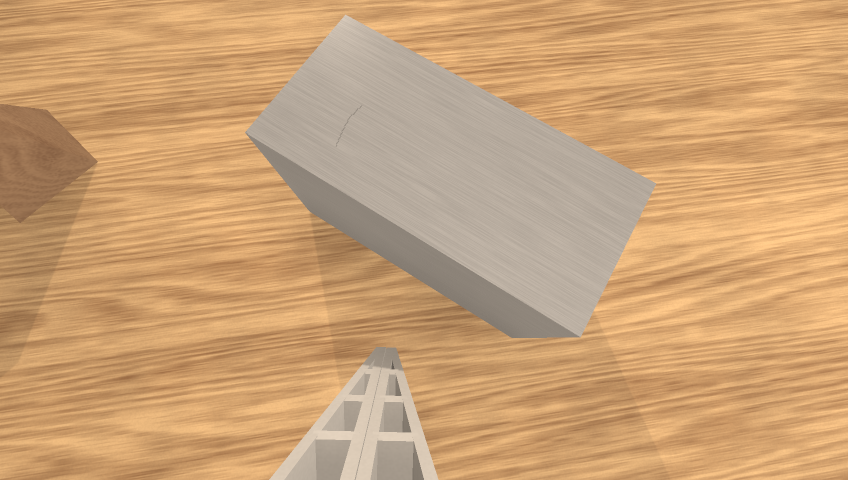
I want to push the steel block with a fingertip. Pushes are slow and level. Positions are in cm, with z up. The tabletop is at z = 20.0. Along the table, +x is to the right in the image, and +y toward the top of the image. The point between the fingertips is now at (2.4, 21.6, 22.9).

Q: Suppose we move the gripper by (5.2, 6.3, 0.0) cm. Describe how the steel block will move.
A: It slides, and turns counterclockwise by about 40° (seen from above).

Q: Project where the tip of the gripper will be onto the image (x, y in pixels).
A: (515, 198)
